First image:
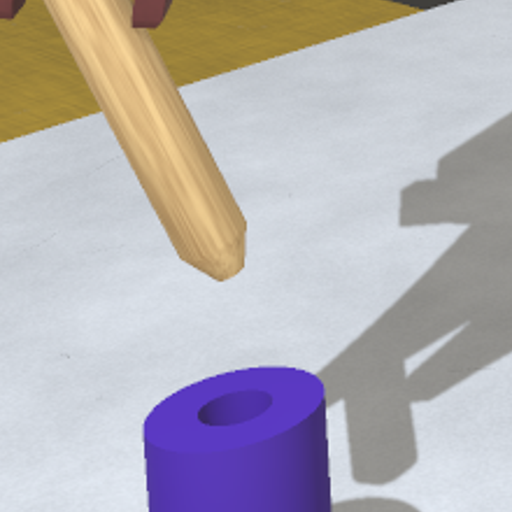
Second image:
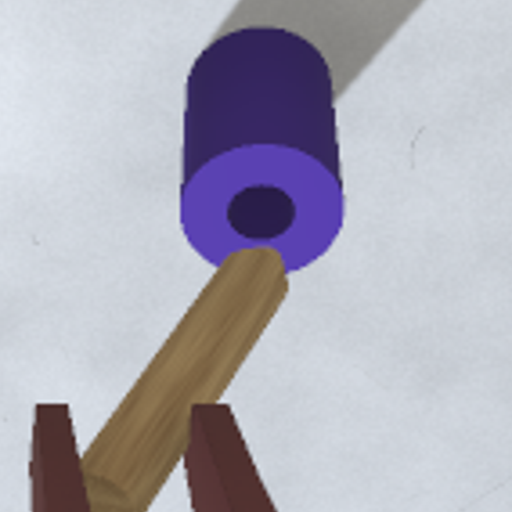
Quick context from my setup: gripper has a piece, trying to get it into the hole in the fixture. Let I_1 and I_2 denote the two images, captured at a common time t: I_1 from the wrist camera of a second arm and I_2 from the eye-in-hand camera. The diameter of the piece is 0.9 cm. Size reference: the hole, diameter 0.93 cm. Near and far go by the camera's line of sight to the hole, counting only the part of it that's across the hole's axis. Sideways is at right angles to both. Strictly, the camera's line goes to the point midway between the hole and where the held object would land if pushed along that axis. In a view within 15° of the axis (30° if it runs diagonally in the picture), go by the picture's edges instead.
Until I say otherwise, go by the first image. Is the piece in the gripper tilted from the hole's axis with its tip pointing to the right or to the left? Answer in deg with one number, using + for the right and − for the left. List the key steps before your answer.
Tip at [230, 272]
30 mm back along its center line: [131, 82]
If it were straight, that would be at [216, 60]
The difference has a component of 87.5 px to the left
At about 8.38 px/mm, that's 87.5 / 8.38 = 10.4 mm
Its tail end leans asin(10.4 / 30) = 20° that way, so its tip points to the right
Final answer: 20

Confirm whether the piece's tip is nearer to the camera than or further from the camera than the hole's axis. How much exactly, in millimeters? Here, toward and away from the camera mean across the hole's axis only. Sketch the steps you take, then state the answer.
The first image: tip at [230, 272], hole at [235, 407]
The second image: tip at [268, 259], hole at [261, 212]
Let g be the gap along the axis, d the offset away from the first image's camera, and s the offset to the right in the first image
s ≈ 0.5 mm
In the first image it looks 17.3 mm out along the axis: 0.9 g + 0.44 d = 17.3
In the second image it looks 6.0 mm out along the axis: 0.56 g - 0.83 d + 0.05 s = 6.0
Solving: g = 17.1 mm, d = 4.3 mm
Final answer: 4.3 mm further
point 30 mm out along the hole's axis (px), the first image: [221, 194]
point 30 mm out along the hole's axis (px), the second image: [264, 346]
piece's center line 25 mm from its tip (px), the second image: [196, 363]
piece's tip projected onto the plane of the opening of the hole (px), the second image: [266, 187]
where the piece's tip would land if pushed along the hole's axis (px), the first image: [238, 392]
